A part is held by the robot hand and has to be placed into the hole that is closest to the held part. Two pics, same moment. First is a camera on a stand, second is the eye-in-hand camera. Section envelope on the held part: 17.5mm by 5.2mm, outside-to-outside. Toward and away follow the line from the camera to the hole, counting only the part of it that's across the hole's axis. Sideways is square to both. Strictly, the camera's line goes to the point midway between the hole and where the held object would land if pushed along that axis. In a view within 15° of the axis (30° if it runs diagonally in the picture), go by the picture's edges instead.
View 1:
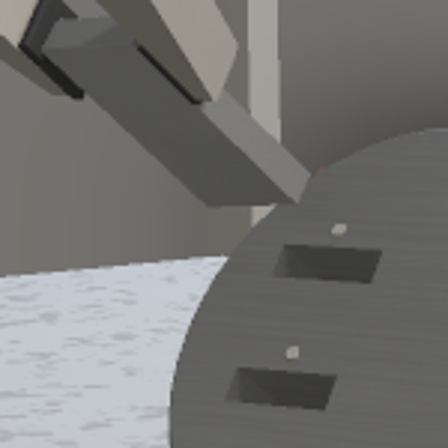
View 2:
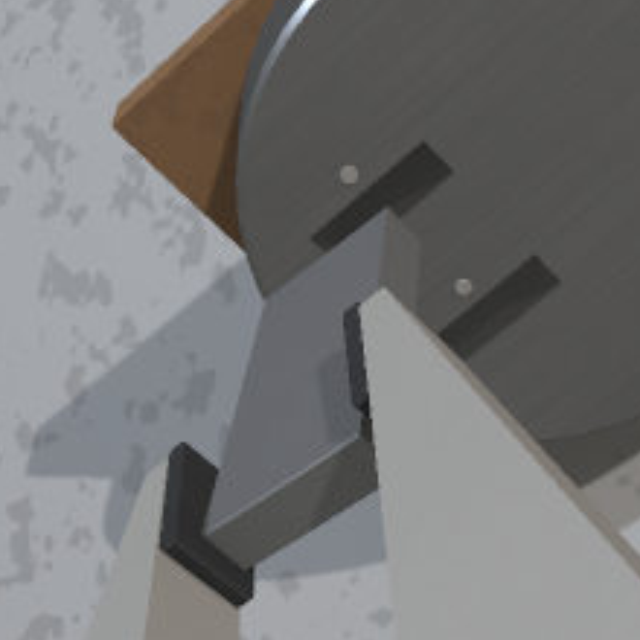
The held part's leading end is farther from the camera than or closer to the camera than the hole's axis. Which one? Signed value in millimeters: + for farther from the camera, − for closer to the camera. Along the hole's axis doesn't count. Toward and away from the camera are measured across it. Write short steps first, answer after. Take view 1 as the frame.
View 1: tip at (259, 191), hole at (326, 263)
View 2: tip at (341, 270), hole at (381, 205)
Let g be the gap along the axis, d the offset away from view 1's camera, and s the offset downward in view 1
s ≈ -0.5 mm
In view 1 it looks 14.2 mm out along the axis: 0.69 g + 0.73 d = 14.2
In view 2 it looks -5.4 mm across the axis (right is positive): -1.0 d - 0.01 s = -5.4
Solving: g = 14.9 mm, d = 5.4 mm
Answer: +5.4

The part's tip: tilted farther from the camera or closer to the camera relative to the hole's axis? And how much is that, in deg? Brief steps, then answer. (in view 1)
Tip at (259, 191)
30 mm back along its center line: (133, 70)
If it were straight, that would be at (148, 81)
The difference has a component of 20.5 px farther from the camera
At about 4.89 px/mm, that's 20.5 / 4.89 = 4.2 mm
Its back end leans asin(4.2 / 30) = 8° that way, so its tip points closer to the camera
Answer: 8 degrees closer
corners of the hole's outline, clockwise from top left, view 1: (283, 244), (383, 250), (371, 283), (271, 276)
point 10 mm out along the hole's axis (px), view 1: (293, 230)
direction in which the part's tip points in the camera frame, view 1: [0.50, 0.58, 0.65]
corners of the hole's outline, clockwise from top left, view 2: (309, 238), (423, 140), (454, 172), (340, 268)
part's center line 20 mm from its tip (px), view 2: (323, 375)
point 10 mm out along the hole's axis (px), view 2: (388, 243)
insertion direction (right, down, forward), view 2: [0.00, -0.27, 0.96]
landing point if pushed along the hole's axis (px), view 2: (335, 210)
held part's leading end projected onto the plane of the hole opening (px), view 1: (310, 242)
